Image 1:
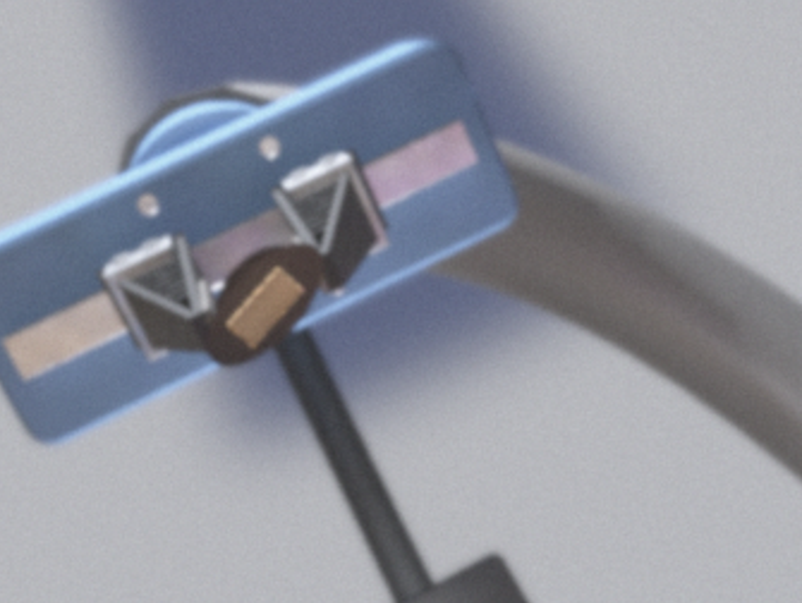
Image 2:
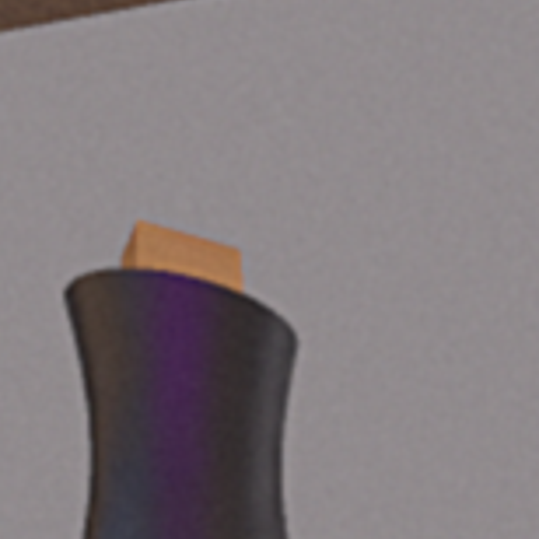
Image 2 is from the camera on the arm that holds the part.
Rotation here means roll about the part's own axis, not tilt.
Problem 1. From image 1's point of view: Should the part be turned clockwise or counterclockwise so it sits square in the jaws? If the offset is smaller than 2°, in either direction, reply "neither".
clockwise
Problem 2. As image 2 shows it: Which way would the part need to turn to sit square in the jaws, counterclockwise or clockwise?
counterclockwise
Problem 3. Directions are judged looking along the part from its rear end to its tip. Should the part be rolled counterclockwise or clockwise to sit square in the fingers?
counterclockwise
